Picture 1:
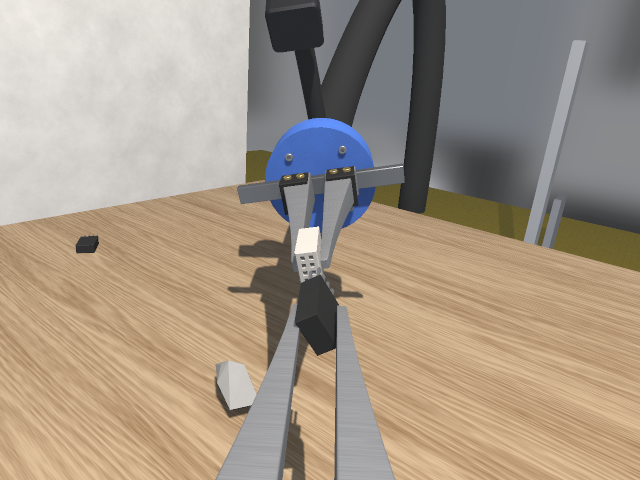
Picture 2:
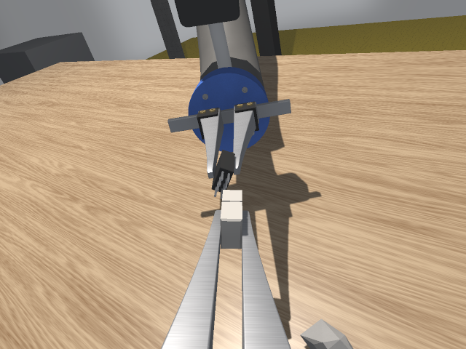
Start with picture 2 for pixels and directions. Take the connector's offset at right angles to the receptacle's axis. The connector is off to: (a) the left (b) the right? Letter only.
a

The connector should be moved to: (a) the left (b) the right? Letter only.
b
